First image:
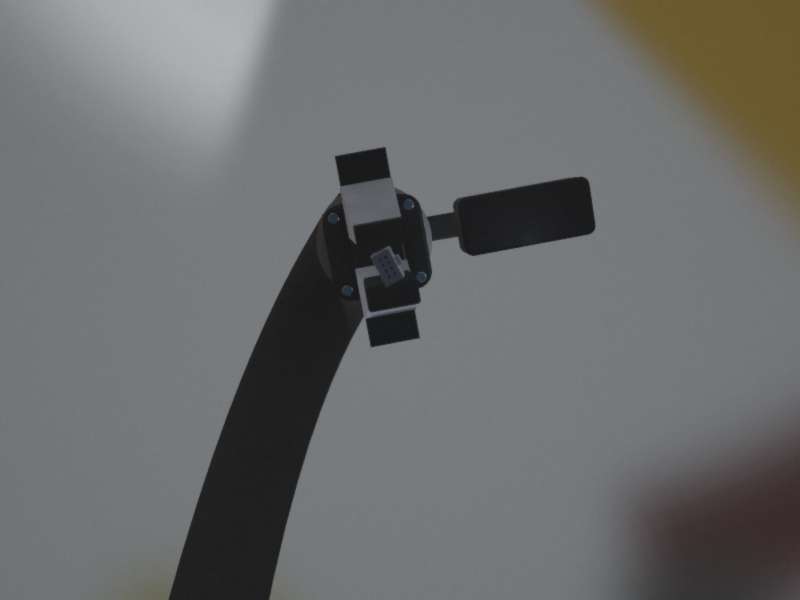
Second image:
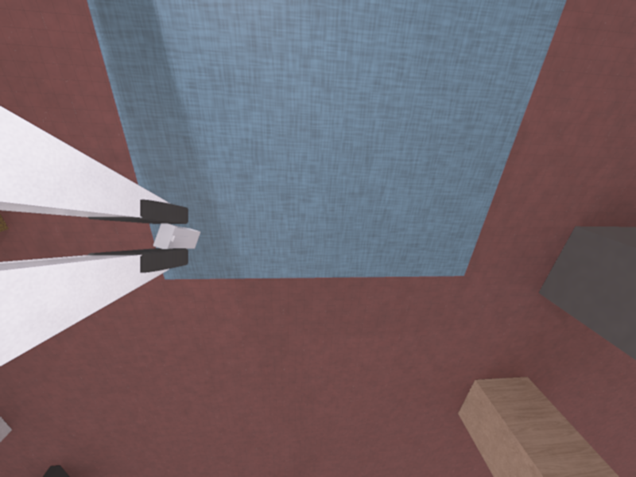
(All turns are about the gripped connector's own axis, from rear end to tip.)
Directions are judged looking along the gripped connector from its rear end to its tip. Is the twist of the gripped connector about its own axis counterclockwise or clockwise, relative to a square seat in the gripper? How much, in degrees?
Clockwise, 18°
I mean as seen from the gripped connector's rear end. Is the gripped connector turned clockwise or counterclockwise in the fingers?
Clockwise
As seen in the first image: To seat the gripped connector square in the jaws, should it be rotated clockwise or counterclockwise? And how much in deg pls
Clockwise, 18°
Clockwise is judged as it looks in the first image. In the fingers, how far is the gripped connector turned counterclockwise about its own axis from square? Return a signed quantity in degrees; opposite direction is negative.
18
